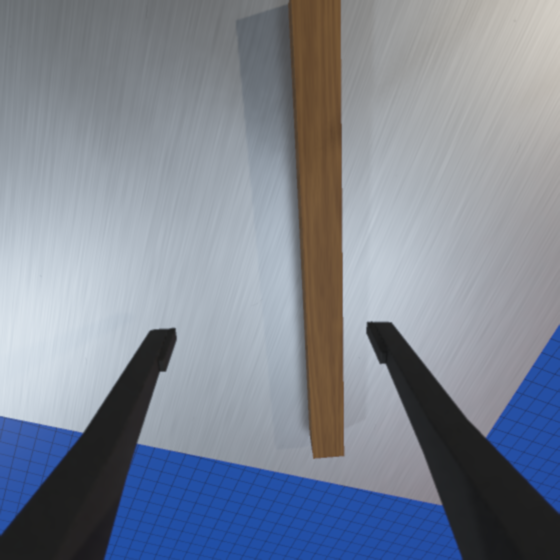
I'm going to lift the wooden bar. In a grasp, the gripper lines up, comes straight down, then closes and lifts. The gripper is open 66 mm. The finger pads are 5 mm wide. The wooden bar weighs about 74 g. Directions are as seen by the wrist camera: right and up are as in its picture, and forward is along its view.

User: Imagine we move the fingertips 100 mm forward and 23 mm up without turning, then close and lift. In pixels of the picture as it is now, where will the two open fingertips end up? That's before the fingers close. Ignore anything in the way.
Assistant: [218, 271] and [331, 268]

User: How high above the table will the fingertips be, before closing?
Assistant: 5 mm

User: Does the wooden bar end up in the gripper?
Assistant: No
